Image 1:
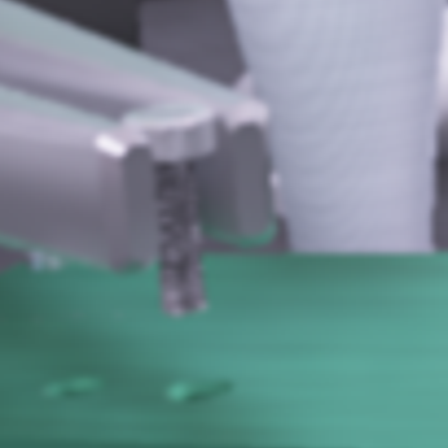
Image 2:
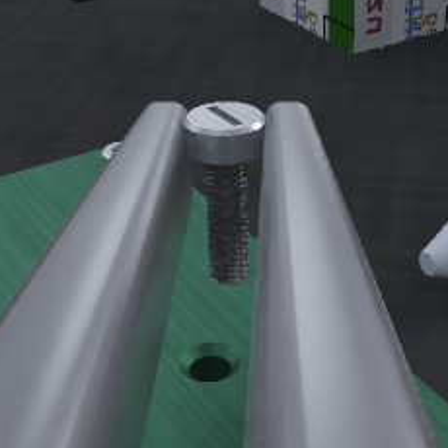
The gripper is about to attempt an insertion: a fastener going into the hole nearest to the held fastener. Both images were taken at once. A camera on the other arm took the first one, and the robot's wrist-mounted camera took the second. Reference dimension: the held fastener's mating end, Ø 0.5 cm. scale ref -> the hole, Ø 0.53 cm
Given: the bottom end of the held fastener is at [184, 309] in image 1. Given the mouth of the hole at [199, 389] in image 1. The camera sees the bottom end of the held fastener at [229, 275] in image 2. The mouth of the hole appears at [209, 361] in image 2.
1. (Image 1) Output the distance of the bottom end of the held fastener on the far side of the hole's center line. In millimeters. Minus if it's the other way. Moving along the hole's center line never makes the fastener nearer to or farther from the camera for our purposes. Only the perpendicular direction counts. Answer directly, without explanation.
-4
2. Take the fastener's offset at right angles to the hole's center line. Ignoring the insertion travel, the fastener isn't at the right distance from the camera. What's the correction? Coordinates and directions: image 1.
Move it farther from the camera.
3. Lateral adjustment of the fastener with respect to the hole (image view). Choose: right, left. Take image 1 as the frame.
Right
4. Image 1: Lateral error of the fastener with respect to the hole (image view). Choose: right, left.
Left
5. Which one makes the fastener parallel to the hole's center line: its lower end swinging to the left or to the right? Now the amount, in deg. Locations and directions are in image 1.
1.3° right
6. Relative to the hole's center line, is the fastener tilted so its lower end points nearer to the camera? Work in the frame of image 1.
No
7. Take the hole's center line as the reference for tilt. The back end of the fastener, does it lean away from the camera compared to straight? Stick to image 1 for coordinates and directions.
No
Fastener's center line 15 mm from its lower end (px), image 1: [171, 171]
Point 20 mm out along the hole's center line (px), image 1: [178, 210]
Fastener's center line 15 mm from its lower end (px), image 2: [225, 164]
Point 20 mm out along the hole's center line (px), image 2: [203, 221]
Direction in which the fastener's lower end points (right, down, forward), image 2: [0.00, 0.92, 0.39]
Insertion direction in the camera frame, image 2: [0.00, 0.90, 0.44]
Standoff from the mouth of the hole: 10 mm
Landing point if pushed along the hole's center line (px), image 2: [231, 343]
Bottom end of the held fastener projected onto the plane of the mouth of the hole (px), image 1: [194, 400]
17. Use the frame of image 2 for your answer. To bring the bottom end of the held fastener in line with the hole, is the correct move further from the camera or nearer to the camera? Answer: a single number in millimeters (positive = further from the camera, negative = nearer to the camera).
-3
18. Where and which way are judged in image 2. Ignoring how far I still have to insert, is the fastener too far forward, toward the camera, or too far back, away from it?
It's too far back.
